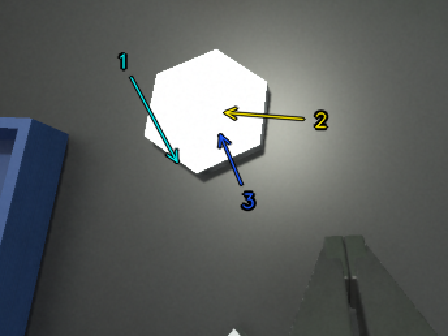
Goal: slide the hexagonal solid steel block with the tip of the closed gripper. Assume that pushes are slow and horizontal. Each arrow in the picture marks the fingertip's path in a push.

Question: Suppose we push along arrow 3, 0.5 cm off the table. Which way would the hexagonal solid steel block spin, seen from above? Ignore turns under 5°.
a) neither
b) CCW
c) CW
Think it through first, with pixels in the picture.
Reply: The push goes from [241, 184] to [220, 135].
In the picture, it goes mostly up.
The center of mass is at [209, 111].
The push's line passes through the center of mass.
Pushing up, through the center of mass, slides it with almost no turn.
Answer: a
